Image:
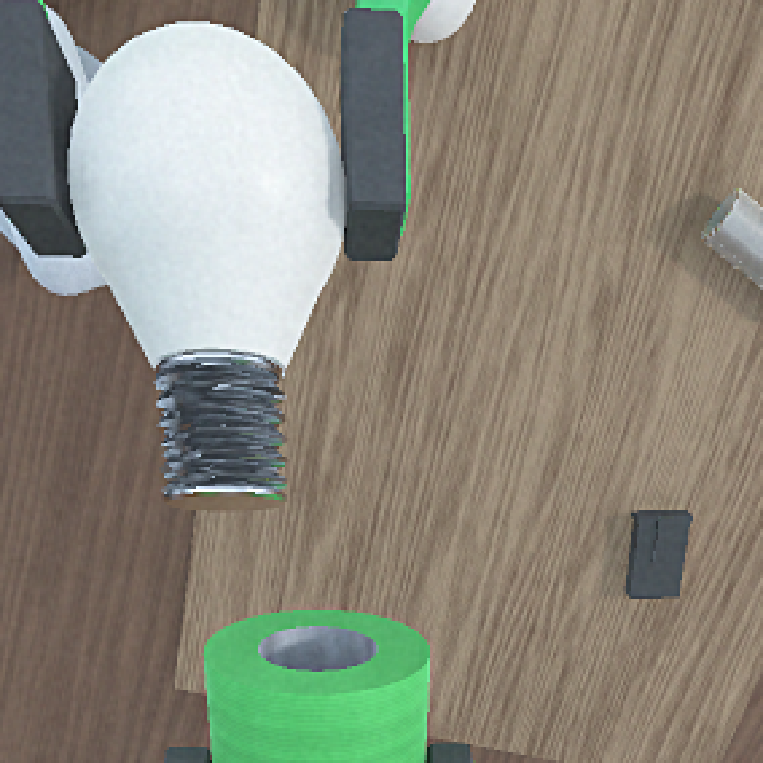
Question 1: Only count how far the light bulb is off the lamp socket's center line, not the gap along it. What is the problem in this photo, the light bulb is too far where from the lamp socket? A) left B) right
A
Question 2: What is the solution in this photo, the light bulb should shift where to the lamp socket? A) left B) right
B
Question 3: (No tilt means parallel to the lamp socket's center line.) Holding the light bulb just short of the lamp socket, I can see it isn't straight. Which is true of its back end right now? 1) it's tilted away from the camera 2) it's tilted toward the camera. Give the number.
1
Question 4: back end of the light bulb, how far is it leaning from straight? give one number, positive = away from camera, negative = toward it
+21°
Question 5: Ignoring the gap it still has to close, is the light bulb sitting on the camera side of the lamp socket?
Yes
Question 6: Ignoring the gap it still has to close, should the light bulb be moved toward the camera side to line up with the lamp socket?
No
